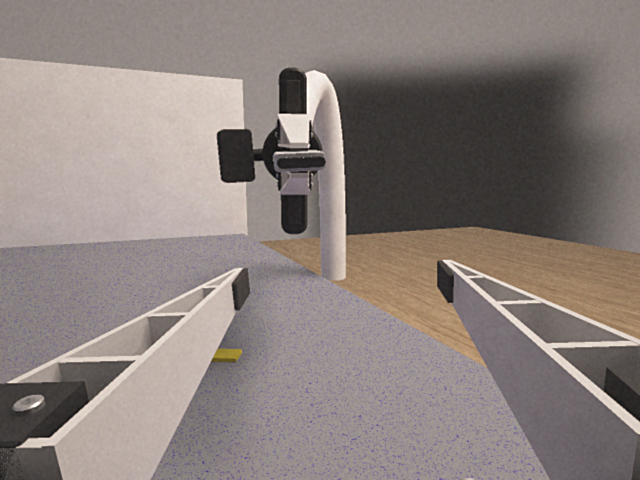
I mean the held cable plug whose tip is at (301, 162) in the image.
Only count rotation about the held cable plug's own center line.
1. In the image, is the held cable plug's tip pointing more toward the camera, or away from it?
Toward
